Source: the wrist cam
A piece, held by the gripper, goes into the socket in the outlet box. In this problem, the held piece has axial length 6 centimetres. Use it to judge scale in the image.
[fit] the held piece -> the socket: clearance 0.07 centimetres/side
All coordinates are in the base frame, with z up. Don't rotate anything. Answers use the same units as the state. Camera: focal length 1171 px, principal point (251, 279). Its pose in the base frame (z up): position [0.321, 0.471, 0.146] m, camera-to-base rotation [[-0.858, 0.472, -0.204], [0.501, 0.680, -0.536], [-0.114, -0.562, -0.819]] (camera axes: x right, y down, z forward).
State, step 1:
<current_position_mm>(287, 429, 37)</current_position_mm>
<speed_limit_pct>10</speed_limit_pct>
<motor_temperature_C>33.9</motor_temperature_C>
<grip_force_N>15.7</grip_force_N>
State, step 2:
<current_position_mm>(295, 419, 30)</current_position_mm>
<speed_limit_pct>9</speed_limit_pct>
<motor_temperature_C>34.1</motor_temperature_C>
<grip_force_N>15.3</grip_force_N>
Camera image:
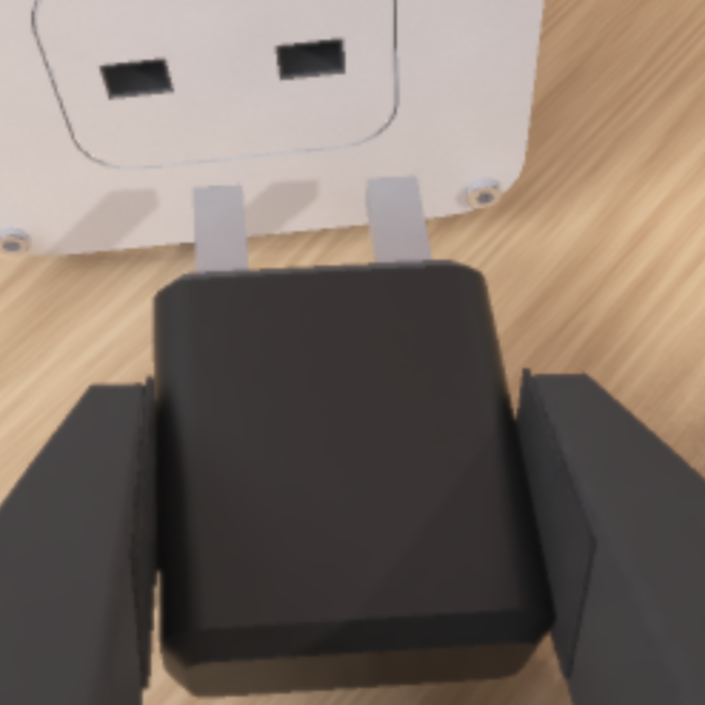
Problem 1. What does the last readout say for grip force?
15.3 N
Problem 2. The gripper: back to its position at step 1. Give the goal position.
(287, 429, 37)
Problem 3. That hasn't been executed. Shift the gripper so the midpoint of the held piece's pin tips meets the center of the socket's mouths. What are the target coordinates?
(297, 405, 41)
